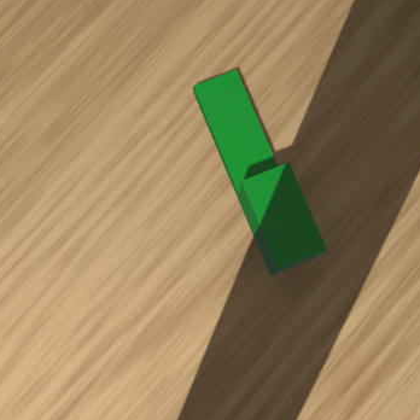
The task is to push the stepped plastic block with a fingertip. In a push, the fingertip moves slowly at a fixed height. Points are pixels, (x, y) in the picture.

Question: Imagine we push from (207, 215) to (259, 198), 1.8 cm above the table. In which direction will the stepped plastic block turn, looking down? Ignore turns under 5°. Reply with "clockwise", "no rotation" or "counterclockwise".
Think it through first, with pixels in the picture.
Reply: In the picture, it goes mostly right.
The center of mass is at (267, 197).
The push's line passes through the center of mass.
Pushing right, through the center of mass, slides it with almost no turn.
Answer: no rotation
